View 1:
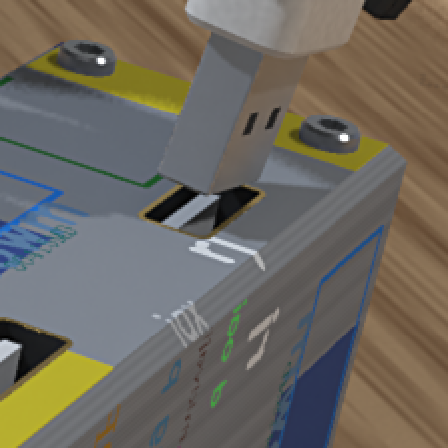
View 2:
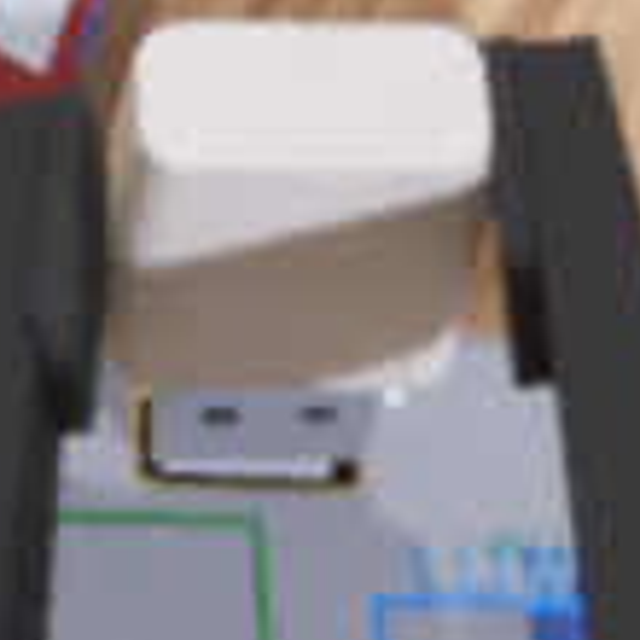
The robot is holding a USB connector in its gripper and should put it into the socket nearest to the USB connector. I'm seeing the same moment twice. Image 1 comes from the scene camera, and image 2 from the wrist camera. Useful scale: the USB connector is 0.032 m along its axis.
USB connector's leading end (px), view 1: [208, 178]
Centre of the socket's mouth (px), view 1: [202, 204]
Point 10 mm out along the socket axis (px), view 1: [231, 83]
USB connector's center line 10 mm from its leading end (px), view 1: [255, 57]
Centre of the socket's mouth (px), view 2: [249, 441]
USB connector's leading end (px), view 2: [258, 427]
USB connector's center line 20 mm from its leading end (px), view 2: [290, 235]
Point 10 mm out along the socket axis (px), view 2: [295, 370]
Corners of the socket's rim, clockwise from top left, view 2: [137, 394], [353, 403], [360, 488], [140, 481]
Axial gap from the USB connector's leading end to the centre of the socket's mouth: 2.2 mm
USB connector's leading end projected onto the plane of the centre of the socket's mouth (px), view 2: [249, 442]
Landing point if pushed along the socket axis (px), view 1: [202, 204]
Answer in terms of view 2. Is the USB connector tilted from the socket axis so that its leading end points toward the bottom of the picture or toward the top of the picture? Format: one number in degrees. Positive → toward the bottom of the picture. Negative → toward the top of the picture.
+5
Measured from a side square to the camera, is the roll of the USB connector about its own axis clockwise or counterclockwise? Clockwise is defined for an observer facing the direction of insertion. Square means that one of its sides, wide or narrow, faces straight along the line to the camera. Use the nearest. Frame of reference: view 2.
Counterclockwise
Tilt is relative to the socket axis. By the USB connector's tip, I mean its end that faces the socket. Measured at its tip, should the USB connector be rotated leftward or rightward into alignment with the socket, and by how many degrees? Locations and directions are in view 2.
Leftward, 10°
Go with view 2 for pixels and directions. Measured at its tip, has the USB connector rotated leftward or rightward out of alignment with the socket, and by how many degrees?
Rightward, 10°
